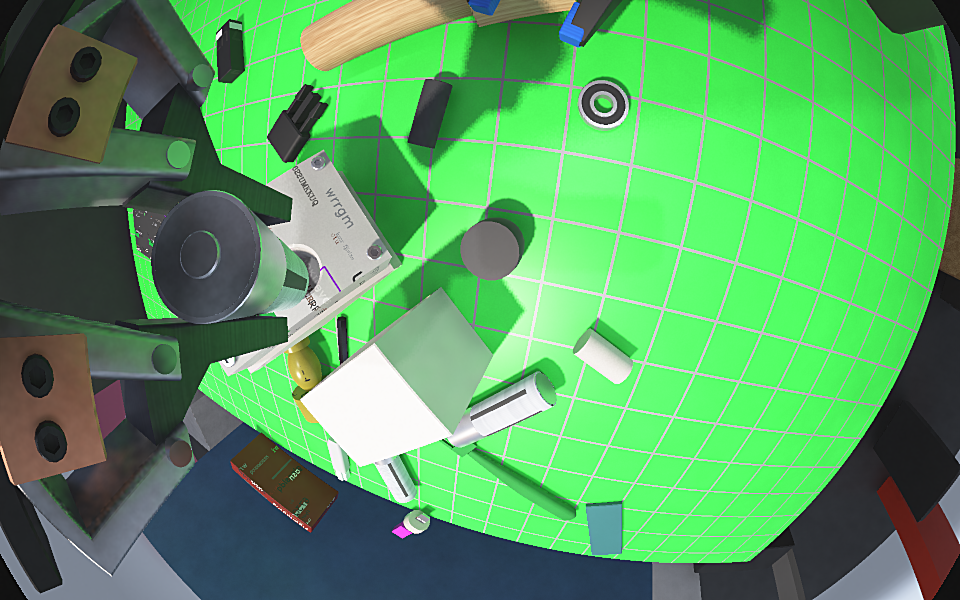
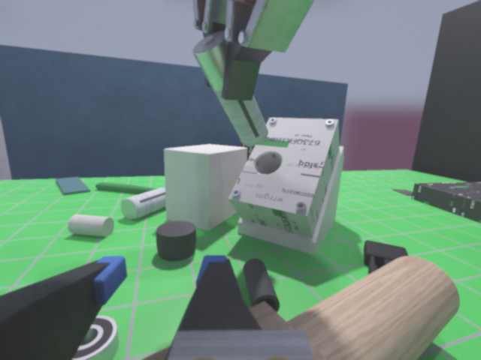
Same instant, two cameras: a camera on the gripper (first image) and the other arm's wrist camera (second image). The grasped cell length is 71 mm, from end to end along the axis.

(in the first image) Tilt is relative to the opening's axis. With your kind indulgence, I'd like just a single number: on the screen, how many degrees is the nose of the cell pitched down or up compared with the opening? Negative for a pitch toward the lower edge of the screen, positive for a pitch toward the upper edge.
+3°
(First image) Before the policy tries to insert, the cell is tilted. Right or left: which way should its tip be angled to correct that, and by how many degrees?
Right, 3 degrees
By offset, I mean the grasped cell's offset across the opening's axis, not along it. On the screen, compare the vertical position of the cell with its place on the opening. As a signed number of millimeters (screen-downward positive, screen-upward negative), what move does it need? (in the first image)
-6 mm
